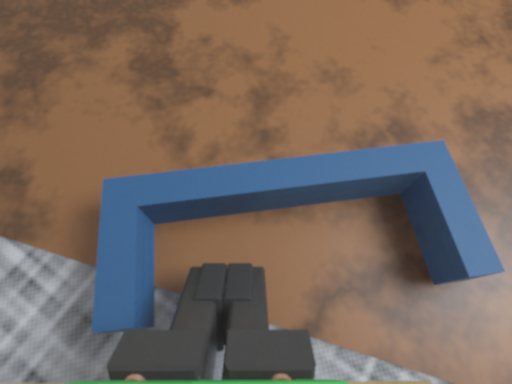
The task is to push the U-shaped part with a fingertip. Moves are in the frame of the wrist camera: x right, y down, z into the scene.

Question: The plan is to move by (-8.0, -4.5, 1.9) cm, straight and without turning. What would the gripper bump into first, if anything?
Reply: The U-shaped part

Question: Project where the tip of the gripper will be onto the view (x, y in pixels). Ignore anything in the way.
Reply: (69, 182)

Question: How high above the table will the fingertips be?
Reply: 1.0 cm

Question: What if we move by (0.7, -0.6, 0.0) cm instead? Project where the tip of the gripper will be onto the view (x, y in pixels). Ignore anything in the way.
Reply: (244, 273)

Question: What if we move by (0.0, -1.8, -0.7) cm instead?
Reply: (226, 248)
